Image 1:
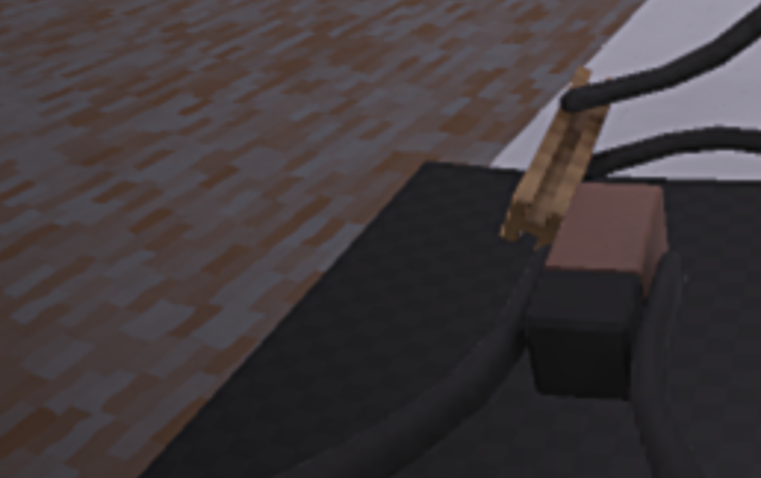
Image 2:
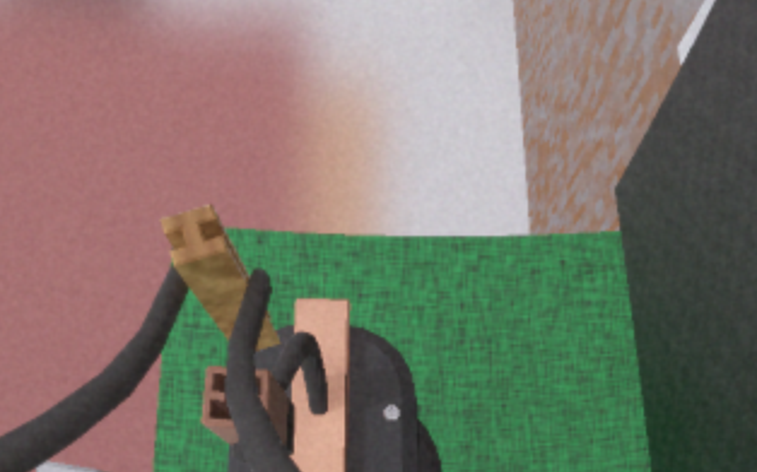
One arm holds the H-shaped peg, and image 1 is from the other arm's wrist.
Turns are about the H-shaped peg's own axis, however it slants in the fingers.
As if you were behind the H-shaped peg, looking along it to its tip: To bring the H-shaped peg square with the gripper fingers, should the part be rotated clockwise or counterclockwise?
Clockwise
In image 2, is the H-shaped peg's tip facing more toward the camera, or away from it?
Away
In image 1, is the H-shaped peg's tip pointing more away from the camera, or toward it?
Toward
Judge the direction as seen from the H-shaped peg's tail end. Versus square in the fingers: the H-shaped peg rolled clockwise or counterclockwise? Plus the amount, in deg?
Counterclockwise, 23 degrees
